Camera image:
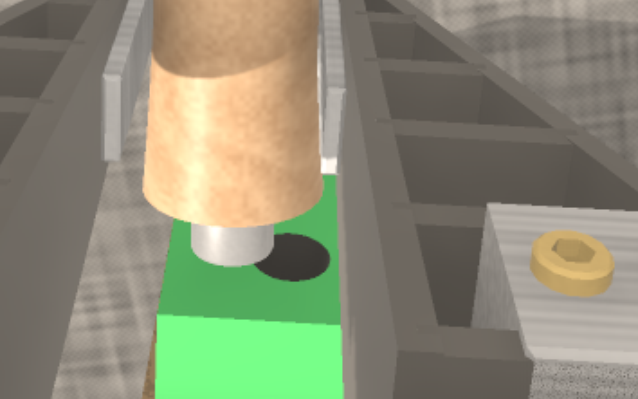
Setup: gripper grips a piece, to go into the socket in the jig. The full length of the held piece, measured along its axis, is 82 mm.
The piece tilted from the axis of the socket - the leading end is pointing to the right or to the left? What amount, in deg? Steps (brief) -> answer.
Leading end at x=232, y=246
30 mm back along its center line: x=235, y=50
If it were straight, that would be at x=241, y=61
The difference has a component of 7.5 px to the left
At about 7.15 px/mm, that's 7.5 / 7.15 = 1.0 mm
Its back end leans asin(1.0 / 30) = 2° that way, so its leading end points to the right
Final answer: 2 degrees right
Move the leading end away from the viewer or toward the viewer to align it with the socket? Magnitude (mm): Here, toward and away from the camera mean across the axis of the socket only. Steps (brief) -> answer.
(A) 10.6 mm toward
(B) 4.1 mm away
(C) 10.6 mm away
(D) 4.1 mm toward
Leading end at x=232, y=246, socket at x=290, y=256
Gap along the axis ≈ 8.5 mm
Pushed straight in, it lands at x=229, y=295
Its miss has a component of 42.6 px toward the viewer
Scale that way ≈ 4.03 px/mm
Offset = 42.6 / 4.03 = 10.6 mm
Final answer: C
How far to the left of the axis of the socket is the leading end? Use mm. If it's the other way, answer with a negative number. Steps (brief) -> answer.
Leading end at x=232, y=246, socket at x=290, y=256
Gap along the axis ≈ 8.5 mm
Pushed straight in, it lands at x=229, y=295
Its miss has a component of 58.4 px to the left
Scale that way ≈ 6.53 px/mm
Offset = 58.4 / 6.53 = 8.9 mm
Final answer: 8.9
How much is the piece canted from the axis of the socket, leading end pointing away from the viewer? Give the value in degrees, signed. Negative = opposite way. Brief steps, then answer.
Leading end at x=232, y=246
30 mm back along its center line: x=235, y=50
If it were straight, that would be at x=241, y=61
The difference has a component of 12.3 px away from the viewer
At about 3.16 px/mm, that's 12.3 / 3.16 = 3.9 mm
Its back end leans asin(3.9 / 30) = 7° that way, so its leading end points toward the viewer
Final answer: -7
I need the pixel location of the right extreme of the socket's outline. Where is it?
x=330, y=259
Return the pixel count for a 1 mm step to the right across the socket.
6.4
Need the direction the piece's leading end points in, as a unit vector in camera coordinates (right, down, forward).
[-0.02, 0.98, 0.20]
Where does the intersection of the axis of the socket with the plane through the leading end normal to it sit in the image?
x=293, y=210
